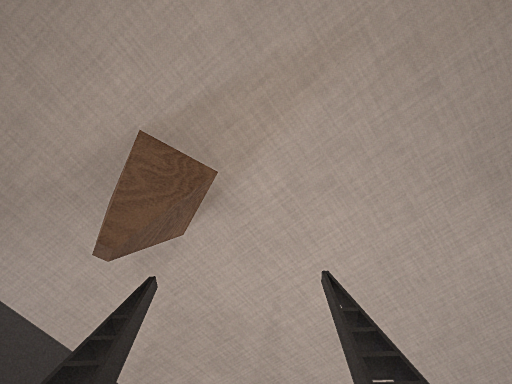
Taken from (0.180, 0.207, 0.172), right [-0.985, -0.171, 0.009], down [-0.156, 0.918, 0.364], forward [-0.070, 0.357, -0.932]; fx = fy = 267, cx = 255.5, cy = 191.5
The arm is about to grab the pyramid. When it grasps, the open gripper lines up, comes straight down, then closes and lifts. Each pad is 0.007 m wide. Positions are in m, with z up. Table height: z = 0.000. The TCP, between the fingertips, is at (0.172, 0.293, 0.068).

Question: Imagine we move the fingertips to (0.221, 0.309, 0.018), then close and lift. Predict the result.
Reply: It slips out as the fingers close.

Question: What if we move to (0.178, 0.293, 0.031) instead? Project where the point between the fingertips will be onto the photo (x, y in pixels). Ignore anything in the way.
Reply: (232, 237)

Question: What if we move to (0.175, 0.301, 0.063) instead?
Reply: (231, 284)
